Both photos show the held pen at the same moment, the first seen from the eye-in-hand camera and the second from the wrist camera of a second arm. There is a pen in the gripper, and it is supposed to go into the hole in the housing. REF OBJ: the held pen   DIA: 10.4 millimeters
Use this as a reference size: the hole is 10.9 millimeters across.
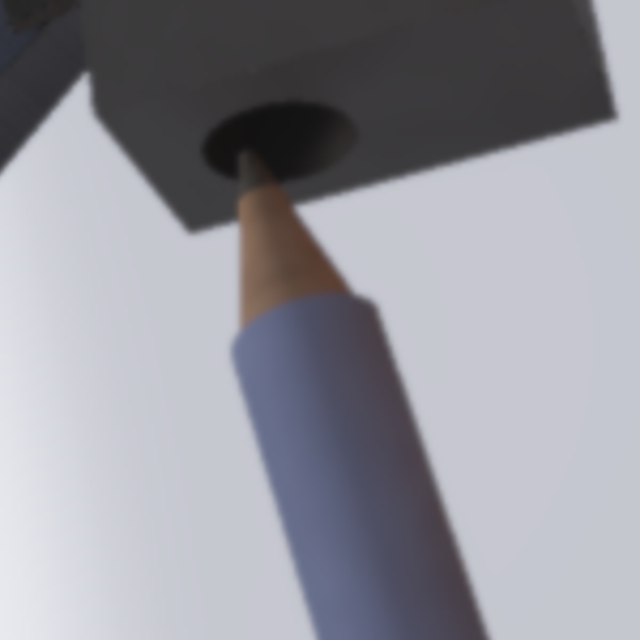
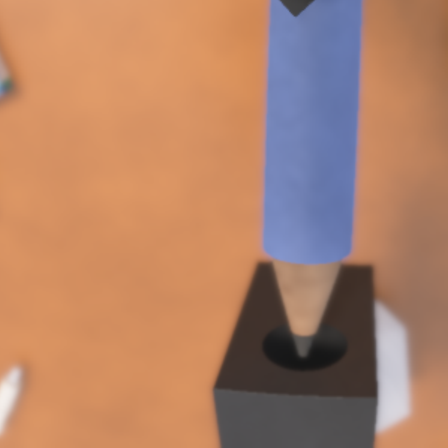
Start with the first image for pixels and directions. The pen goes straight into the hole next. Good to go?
No. Tilt the pen's tail end 9 deg to the left, pivoting on its leading end. Shift the pen 2.3 mm to the right and 0.6 mm nearer to the camera. Then slide it straight in.
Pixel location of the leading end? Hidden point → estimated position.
x=247, y=155
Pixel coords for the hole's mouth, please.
x=279, y=143
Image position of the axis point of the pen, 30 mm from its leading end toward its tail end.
x=371, y=542
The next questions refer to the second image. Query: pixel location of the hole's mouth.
x=304, y=344
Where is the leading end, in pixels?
x=303, y=354
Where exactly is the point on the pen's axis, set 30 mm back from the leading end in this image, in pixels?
x=312, y=116
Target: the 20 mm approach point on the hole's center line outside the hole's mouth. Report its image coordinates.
x=303, y=205
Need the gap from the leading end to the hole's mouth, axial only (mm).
0.2 mm
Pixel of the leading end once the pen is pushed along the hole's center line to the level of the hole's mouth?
x=303, y=355
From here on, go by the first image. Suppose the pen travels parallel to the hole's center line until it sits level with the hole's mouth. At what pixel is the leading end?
x=247, y=152
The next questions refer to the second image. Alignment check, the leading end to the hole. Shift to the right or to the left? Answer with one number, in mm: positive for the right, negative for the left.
0.3
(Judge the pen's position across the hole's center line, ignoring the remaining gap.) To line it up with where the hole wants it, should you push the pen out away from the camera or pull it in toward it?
Push out
